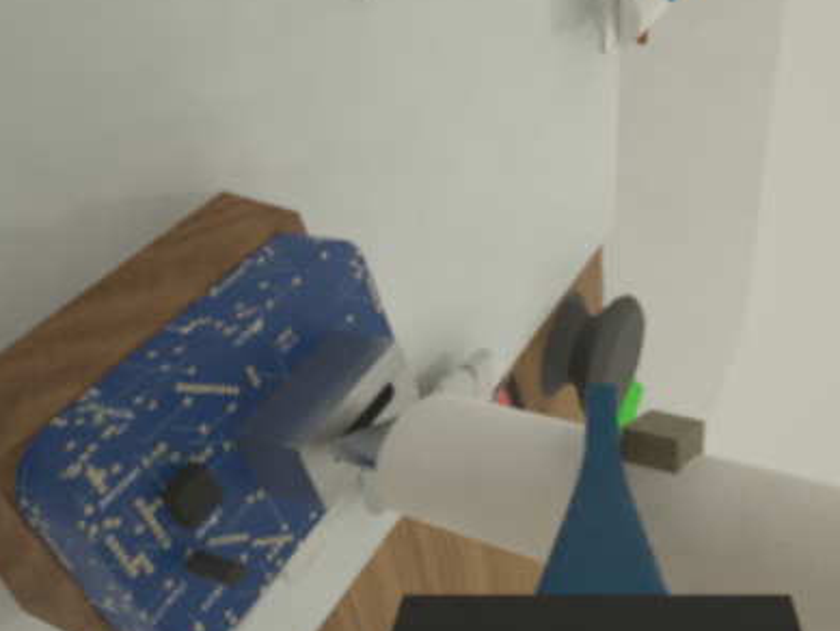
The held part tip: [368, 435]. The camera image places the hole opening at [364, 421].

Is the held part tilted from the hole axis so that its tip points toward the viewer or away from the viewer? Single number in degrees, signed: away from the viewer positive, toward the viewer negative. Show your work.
If it were straight, the held part would be seen about 53° from end-on
It's seen about 48° from end-on
Its tail end leans 53 - 48 = 5° toward the viewer, so its tip points away from the viewer
=> 5
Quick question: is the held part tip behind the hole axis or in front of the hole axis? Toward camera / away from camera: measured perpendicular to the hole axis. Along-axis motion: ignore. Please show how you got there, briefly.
Tip at [368, 435], hole at [364, 421]
Gap along the axis ≈ 2.7 mm
Pushed straight in, it lands at [355, 432]
Its miss has a component of 6.4 px toward the viewer
Scale that way ≈ 3.75 px/mm
Offset = 6.4 / 3.75 = 1.7 mm
=> In front
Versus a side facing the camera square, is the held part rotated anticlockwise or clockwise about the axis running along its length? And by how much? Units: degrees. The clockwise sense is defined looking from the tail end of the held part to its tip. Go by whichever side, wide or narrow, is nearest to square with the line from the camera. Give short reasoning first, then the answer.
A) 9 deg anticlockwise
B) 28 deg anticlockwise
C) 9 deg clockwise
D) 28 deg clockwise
Across its tip, its midline runs from [368, 426] to [368, 444]
Square to the camera, that would run from [371, 426] to [365, 444]
So it's rolled about 28° anticlockwise
=> B
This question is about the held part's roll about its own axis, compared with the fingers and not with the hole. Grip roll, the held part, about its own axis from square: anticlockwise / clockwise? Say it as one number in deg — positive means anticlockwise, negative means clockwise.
-8
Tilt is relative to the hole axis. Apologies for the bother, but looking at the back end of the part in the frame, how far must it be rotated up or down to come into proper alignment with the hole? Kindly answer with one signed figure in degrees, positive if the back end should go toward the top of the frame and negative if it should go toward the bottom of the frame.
+2°
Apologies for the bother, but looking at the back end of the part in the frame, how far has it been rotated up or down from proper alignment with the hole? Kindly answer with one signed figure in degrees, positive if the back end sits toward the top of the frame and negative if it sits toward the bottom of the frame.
-2°
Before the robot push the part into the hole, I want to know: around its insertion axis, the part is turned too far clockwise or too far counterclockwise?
Too far clockwise
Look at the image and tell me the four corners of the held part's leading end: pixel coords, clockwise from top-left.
[331, 441], [401, 413], [401, 430], [331, 460]
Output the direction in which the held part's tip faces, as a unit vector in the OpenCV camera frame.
[-0.86, -0.10, 0.50]
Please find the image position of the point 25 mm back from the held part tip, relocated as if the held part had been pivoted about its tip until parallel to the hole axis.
[500, 465]
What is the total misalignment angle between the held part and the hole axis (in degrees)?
6
